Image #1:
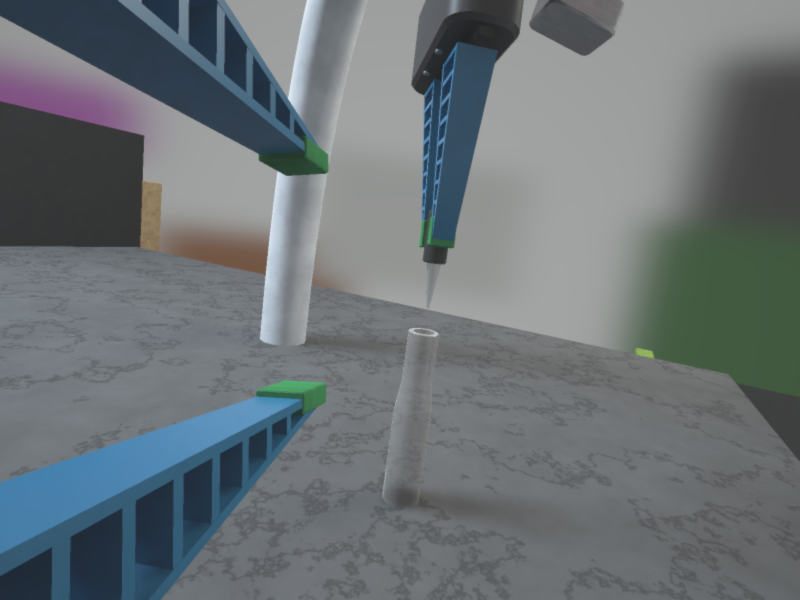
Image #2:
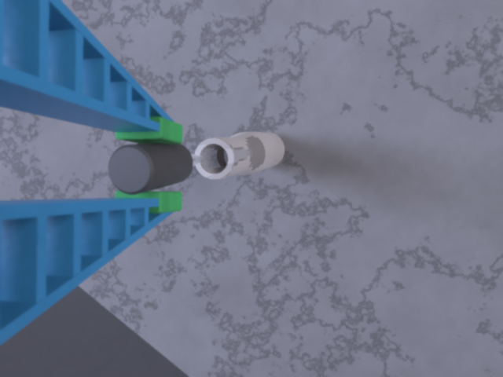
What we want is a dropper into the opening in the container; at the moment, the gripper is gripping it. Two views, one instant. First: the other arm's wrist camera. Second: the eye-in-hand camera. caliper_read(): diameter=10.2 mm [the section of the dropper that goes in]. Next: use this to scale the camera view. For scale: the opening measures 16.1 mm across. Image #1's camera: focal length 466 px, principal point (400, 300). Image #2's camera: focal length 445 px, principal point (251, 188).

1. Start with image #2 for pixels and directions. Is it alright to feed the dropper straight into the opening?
Yes. It's lined up and straight, so guide it straight in.
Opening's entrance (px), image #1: (423, 331)
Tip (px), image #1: (427, 307)
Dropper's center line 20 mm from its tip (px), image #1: (431, 280)
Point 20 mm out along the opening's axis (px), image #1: (427, 305)
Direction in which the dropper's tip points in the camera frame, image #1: [-0.13, 0.98, 0.17]
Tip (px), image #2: (202, 158)
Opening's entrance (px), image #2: (213, 158)
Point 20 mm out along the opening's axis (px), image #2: (200, 161)
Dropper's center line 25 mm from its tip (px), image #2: (182, 161)
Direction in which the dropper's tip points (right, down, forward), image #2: [0.25, -0.12, 0.96]
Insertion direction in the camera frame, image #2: [0.25, -0.12, 0.96]
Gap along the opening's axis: 18.2 mm
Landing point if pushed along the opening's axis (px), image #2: (214, 156)
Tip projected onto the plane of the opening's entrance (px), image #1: (424, 331)
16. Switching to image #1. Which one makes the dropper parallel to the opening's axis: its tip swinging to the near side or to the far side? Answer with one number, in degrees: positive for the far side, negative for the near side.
0
